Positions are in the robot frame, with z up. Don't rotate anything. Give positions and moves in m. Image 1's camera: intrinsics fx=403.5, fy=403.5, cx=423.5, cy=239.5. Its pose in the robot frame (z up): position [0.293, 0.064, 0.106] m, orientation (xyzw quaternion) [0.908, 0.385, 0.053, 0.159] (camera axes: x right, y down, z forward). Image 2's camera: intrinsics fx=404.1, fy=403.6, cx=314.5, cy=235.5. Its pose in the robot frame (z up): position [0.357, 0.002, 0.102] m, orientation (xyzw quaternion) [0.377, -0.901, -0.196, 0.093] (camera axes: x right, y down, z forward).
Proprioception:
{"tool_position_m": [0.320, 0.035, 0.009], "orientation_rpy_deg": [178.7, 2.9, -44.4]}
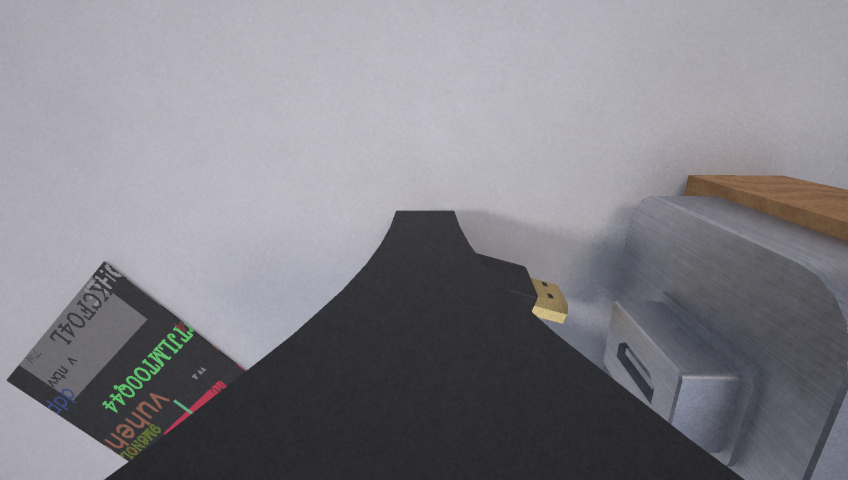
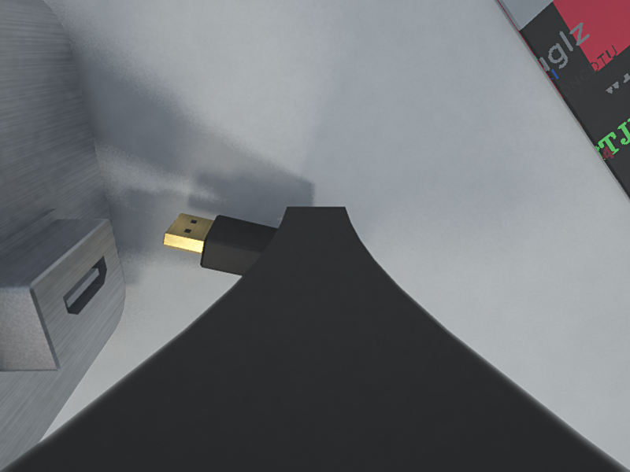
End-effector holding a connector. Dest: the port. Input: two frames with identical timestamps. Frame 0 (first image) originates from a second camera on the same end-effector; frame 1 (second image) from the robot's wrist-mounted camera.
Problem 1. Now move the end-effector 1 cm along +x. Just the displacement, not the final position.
[0.010, 0.000, 0.000]
